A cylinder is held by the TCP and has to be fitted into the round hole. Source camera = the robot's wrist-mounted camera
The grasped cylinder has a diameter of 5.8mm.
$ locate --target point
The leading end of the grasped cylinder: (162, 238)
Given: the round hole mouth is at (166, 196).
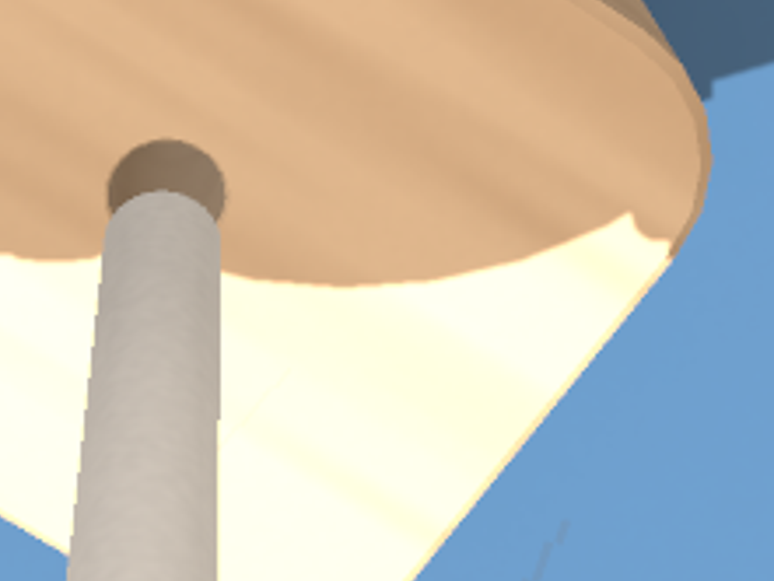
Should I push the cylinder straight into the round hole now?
Not yet. Swing the cylinder's tail end 3° nearer to the camera, pivoting on its tip. Shift the cylinder 2.1 mm further from the camera. Then push it straight in.
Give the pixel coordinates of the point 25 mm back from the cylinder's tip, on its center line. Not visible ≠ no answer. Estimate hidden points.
(145, 522)
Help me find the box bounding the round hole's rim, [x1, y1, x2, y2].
[108, 142, 225, 250]
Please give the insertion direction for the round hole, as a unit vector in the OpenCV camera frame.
[0.01, -0.30, 0.95]
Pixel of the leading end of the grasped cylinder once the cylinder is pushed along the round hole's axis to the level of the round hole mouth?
(161, 160)
